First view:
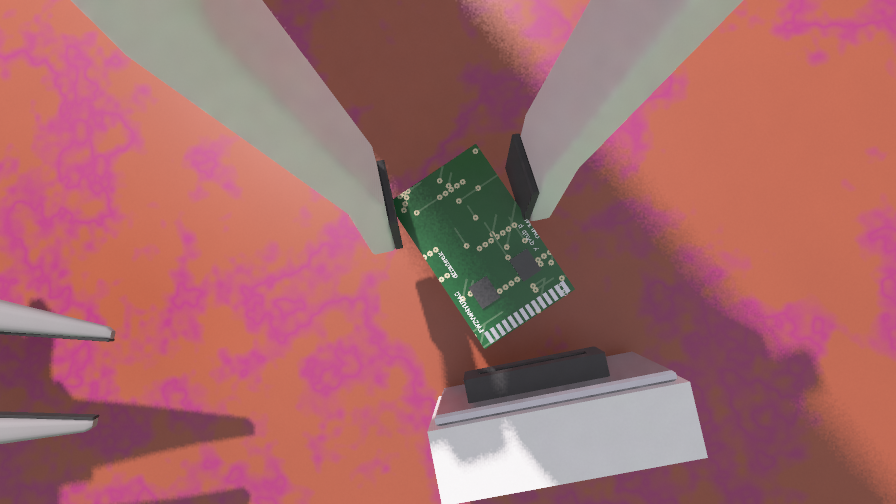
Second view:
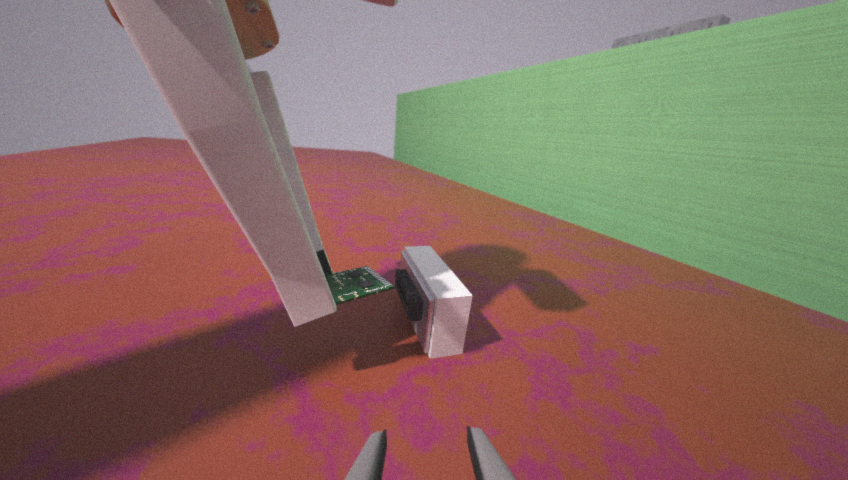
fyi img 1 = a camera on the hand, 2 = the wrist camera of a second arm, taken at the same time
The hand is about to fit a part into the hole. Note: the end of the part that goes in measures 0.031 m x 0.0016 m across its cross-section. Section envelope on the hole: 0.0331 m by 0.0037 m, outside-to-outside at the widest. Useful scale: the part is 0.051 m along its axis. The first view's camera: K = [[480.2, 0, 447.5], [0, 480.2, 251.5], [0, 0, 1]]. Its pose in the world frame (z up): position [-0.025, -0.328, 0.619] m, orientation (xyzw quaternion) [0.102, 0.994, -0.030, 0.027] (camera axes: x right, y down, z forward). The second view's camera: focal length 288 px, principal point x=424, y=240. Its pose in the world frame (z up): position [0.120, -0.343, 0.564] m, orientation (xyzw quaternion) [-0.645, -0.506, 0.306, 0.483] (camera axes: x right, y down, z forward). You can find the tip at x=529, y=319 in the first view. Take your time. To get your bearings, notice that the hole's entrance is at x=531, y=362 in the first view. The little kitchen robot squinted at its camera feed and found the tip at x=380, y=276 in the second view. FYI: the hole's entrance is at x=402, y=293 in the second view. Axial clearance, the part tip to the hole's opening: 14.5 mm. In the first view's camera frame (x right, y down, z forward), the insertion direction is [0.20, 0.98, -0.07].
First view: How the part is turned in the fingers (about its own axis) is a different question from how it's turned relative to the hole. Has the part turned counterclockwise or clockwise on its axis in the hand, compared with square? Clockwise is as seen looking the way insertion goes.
Clockwise

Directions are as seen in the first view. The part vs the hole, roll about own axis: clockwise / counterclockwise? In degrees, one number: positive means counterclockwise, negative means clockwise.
0

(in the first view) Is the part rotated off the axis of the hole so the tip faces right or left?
Right

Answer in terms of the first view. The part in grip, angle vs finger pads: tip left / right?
Right

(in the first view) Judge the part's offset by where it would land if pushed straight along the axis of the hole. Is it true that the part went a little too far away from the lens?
No

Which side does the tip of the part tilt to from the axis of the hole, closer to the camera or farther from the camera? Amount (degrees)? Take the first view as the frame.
3 degrees farther
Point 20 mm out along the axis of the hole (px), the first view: x=517, y=299
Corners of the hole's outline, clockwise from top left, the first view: x=479, y=371, x=582, y=351, x=585, y=353, x=479, y=374
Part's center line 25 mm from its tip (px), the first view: x=481, y=246
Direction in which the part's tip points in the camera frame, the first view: [0.55, 0.83, -0.06]
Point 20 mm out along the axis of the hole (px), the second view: x=371, y=295
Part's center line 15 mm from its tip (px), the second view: x=358, y=281
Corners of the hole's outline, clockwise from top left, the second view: x=397, y=278, x=409, y=305, x=408, y=310, x=396, y=283
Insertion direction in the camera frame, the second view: [0.95, -0.02, 0.31]
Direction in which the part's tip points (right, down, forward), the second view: [0.77, -0.13, 0.63]
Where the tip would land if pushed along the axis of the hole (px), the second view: x=403, y=275
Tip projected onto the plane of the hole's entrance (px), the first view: x=540, y=369

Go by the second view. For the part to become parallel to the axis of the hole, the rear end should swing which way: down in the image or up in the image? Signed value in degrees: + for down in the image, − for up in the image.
-10
